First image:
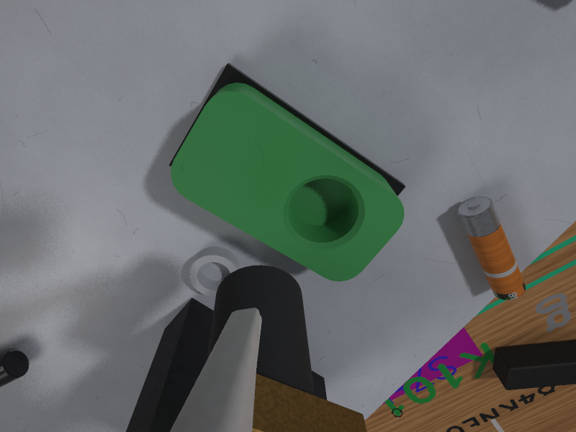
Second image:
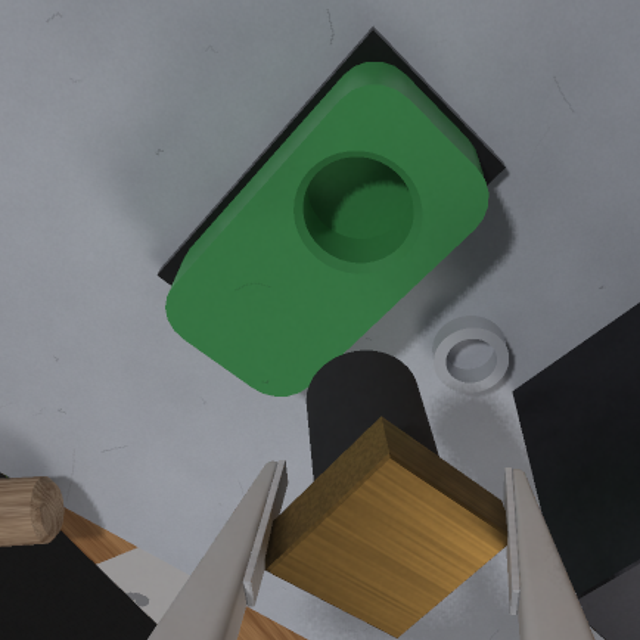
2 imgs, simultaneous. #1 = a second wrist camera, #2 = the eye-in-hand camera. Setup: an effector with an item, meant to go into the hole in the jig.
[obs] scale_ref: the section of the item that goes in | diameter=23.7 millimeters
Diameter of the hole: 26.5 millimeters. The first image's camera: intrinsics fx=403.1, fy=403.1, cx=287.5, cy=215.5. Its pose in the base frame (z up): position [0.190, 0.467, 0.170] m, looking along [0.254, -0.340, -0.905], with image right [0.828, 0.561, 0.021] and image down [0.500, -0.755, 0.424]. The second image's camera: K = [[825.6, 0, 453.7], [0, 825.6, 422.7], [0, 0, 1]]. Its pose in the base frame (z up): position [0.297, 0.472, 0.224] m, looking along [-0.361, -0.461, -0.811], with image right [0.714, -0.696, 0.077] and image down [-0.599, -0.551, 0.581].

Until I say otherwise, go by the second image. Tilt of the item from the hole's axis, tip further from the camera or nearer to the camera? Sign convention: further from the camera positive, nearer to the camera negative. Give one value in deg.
+1.3
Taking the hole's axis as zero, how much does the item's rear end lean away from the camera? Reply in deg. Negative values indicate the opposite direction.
-1.3
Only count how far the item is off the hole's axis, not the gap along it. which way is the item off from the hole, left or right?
right
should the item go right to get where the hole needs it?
no
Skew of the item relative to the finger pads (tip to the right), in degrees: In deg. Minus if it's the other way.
-12.0
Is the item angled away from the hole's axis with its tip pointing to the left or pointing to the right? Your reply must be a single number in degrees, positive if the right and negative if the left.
-6.7
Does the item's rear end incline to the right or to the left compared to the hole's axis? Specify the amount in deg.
Right, 6.7 deg
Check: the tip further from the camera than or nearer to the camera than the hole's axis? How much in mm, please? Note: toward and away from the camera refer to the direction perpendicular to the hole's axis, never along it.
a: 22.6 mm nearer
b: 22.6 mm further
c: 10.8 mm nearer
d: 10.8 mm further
b
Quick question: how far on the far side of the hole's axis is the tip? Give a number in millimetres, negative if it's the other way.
+22.6
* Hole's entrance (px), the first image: (324, 214)
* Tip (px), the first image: (259, 299)
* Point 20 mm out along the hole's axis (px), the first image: (330, 239)
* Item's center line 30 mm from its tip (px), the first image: (258, 398)
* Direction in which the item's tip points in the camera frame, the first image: [-0.06, -0.52, 0.85]
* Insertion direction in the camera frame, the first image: [-0.02, -0.42, 0.91]
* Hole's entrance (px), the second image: (358, 215)
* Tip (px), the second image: (363, 399)
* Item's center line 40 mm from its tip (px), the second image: (388, 525)
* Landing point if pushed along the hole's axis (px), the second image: (365, 301)
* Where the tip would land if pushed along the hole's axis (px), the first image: (264, 226)
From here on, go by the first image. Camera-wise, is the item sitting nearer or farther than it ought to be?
farther
